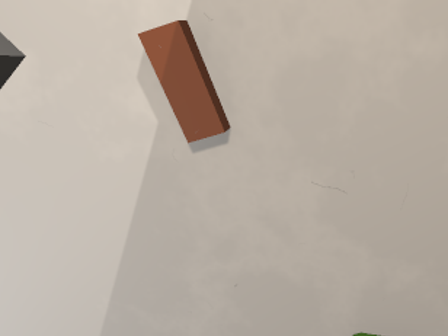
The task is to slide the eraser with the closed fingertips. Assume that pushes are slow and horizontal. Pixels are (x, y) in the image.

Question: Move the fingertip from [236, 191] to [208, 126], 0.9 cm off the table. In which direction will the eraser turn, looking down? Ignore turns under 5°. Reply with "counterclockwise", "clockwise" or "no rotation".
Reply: no rotation
